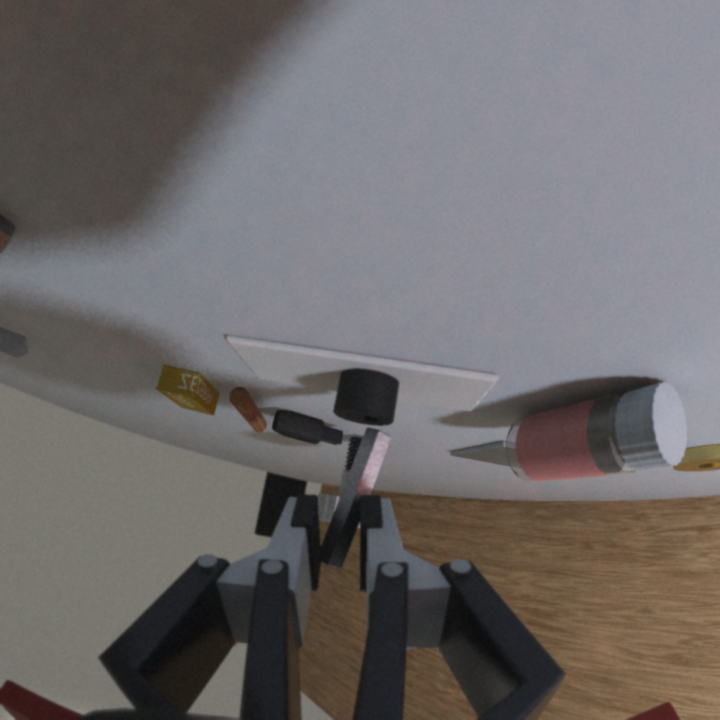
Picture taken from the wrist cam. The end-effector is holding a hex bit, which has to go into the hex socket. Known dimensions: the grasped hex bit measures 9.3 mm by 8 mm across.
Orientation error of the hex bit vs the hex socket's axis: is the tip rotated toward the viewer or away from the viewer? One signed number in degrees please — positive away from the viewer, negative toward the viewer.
-0.3
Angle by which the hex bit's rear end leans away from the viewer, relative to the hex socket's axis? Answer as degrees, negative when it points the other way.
0.3
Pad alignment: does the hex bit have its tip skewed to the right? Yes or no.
Yes
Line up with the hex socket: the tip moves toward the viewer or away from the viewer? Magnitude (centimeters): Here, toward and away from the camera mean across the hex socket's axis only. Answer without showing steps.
Toward, 0.78 cm
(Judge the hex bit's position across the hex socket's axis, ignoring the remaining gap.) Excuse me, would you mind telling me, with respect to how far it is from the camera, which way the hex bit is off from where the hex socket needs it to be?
Too far from the camera
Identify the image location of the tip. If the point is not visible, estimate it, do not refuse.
(379,432)
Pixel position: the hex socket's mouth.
(363,418)
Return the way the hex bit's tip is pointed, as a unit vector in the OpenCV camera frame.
[0.35, -0.88, 0.33]
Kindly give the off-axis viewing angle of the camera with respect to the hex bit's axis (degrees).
79.6°
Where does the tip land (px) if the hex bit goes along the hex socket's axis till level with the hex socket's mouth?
(380,426)
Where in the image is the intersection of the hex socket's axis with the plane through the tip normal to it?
(361,424)
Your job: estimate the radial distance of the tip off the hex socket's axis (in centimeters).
0.96 cm
